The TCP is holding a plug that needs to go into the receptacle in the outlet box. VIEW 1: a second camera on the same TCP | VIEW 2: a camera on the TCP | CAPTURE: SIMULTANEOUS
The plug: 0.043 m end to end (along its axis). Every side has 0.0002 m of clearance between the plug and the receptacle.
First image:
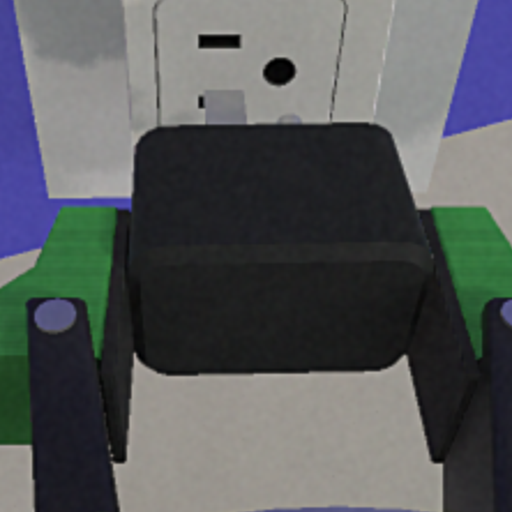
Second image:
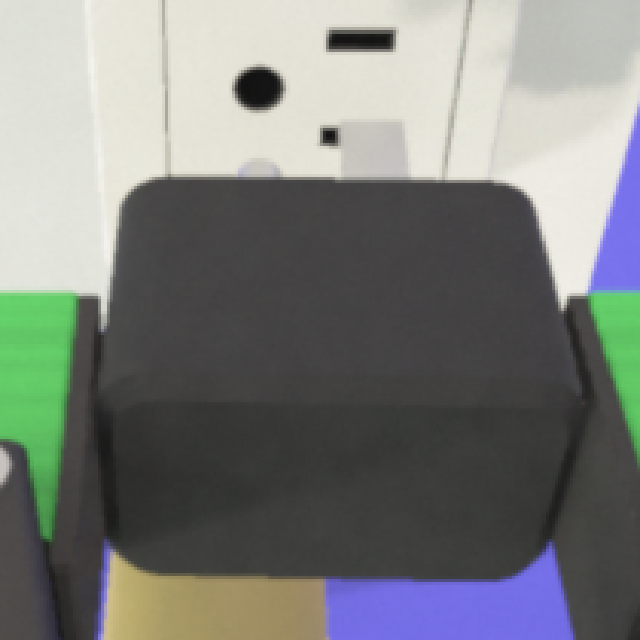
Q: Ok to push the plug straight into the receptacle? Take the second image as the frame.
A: Yes. It's lined up and straight, so guide it straight in.
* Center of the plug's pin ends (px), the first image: (253, 124)
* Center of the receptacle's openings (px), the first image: (247, 72)
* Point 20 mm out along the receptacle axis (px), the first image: (255, 138)
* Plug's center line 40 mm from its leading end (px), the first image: (275, 304)
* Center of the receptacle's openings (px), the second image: (311, 89)
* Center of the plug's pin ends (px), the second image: (316, 174)
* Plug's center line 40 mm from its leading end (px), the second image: (331, 468)
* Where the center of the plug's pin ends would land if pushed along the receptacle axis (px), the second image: (311, 89)
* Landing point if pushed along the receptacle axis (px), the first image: (247, 72)
